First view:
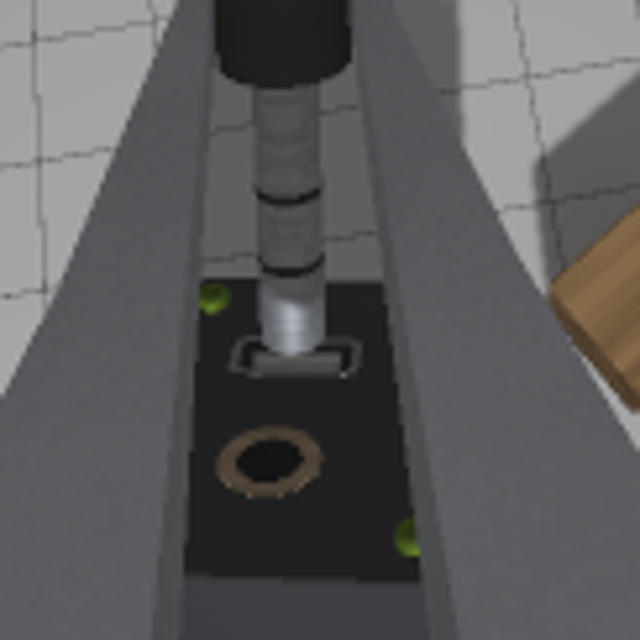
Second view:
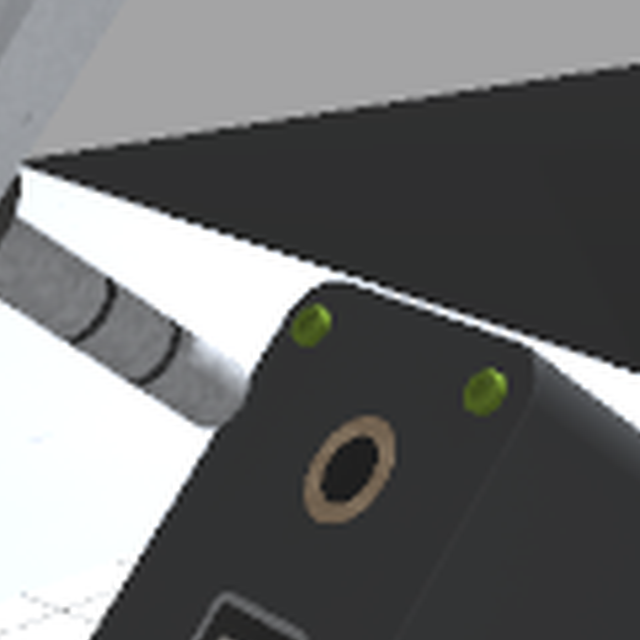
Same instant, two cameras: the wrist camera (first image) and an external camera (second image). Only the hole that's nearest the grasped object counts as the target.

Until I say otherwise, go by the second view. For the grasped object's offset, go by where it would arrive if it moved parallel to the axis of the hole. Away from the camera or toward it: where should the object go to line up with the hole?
Toward it
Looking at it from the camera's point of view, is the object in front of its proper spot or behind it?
behind
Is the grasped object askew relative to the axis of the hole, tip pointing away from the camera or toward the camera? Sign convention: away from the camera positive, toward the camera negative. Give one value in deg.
0
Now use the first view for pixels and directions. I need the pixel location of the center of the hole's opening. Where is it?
(269, 460)
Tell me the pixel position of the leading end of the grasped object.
(294, 342)
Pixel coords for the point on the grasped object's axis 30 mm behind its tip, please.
(284, 59)
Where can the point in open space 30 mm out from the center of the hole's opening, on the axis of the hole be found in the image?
(259, 188)
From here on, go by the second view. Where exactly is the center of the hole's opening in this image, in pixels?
(349, 469)
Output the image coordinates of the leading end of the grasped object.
(227, 401)
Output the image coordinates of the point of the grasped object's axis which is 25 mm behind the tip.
(11, 259)
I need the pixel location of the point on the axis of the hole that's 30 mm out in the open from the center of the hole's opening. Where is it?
(104, 307)
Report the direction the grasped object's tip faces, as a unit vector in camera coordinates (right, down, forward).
[0.58, 0.53, 0.62]
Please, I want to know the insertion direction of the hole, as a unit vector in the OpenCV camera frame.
[0.58, 0.53, 0.62]
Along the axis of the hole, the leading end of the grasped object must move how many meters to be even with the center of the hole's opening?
0.0130 m
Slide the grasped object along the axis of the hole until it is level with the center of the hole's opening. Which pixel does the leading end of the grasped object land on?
(328, 467)
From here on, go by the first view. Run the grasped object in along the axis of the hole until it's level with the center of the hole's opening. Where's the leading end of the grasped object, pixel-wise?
(298, 457)
